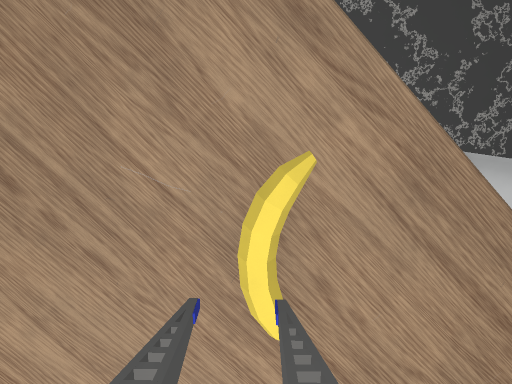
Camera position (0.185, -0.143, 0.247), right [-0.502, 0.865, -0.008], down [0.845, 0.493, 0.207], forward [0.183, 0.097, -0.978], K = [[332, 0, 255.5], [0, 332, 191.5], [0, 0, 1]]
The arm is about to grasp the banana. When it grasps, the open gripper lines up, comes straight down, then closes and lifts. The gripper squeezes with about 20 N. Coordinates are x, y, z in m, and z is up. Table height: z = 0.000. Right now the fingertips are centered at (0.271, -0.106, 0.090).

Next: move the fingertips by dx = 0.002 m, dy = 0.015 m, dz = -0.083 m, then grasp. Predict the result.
It's held firmly, and lifts cleanly.

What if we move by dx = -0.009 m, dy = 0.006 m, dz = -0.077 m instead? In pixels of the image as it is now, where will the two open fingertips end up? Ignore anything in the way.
(230, 241) and (282, 242)

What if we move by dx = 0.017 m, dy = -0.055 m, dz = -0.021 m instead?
(109, 262) and (177, 263)
